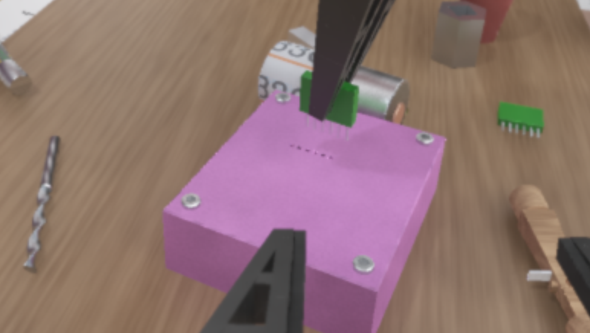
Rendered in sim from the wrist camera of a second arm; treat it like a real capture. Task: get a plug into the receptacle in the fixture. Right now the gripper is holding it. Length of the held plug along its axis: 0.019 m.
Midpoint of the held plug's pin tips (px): x=326, y=132

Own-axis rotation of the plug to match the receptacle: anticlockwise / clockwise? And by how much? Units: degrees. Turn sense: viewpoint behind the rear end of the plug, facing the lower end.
3 degrees anticlockwise
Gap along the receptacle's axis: 10.0 mm
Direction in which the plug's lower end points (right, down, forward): [-0.01, 0.85, 0.53]
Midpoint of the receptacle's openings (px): x=311, y=151

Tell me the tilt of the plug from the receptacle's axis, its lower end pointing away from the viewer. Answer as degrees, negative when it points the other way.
4

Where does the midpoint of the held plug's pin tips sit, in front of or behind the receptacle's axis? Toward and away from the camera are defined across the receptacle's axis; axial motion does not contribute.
In front

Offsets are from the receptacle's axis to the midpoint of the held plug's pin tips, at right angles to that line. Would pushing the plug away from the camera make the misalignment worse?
No
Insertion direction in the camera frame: [-0.04, 0.88, 0.48]
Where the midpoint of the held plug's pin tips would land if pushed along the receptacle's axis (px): x=323, y=160
